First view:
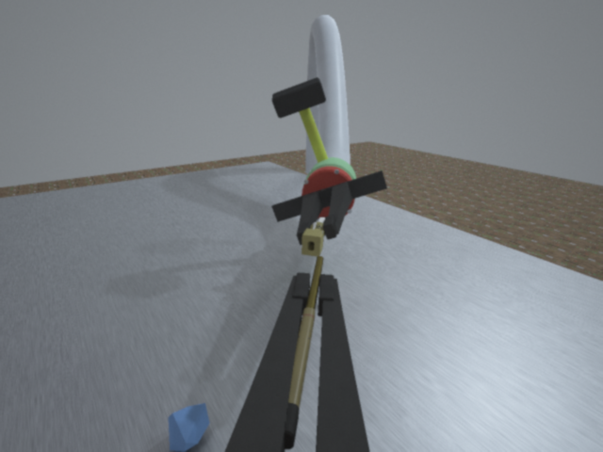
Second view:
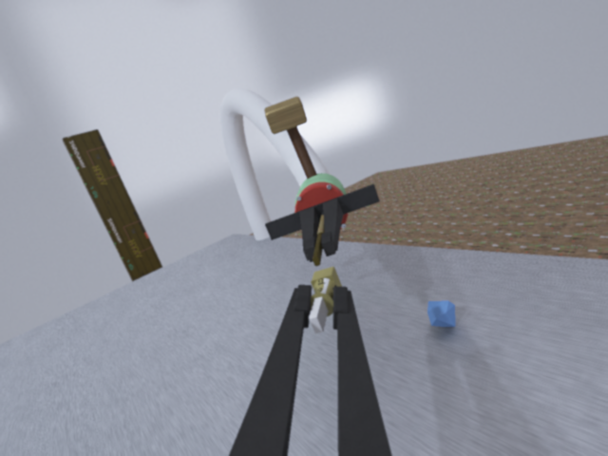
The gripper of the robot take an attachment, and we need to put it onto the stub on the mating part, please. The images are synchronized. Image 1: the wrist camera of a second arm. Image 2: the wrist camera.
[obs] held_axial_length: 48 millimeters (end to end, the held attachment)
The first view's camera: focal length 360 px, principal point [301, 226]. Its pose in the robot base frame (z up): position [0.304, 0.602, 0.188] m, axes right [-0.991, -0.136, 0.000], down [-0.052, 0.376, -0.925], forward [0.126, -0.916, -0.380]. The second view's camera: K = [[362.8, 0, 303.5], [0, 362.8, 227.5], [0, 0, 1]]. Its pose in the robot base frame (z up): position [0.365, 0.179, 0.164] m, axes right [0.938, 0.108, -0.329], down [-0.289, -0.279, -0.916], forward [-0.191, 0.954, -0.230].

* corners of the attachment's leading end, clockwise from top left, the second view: [313, 271], [334, 265], [343, 288], [322, 293]
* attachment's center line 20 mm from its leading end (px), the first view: [316, 235]
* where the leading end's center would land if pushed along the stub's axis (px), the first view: [306, 264]
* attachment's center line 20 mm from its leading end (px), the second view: [323, 296]
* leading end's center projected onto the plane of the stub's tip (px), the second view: [330, 262]
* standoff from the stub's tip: 27.6 mm
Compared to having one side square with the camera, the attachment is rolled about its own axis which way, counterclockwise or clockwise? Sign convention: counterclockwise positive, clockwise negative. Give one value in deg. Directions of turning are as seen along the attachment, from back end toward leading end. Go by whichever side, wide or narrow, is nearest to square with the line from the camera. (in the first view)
-21
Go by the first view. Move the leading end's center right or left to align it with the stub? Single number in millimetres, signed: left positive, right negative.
-7.8
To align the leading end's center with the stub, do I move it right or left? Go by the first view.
right
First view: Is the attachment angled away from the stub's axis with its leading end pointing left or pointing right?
left
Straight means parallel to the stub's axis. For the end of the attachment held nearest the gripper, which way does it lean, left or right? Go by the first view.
right
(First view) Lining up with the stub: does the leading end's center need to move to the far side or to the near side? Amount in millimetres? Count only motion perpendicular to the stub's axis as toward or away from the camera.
4.8 mm to the near side
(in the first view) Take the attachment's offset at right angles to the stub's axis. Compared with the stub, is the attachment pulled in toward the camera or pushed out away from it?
Pushed out
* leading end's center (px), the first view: [310, 246]
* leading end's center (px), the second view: [328, 280]
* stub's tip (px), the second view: [316, 261]
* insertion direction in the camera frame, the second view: [0.10, -0.29, 0.95]
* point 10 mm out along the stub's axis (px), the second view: [315, 267]
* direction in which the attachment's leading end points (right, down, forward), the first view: [-0.23, 0.35, -0.91]
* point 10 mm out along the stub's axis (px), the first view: [321, 253]
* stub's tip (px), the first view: [319, 260]
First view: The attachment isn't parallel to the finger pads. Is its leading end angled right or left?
left
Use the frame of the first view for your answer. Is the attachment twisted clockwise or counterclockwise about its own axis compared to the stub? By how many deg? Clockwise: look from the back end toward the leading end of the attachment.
0°
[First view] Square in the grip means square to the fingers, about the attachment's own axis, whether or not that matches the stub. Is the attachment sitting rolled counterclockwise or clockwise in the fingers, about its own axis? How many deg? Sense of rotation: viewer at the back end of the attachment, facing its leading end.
22° counterclockwise
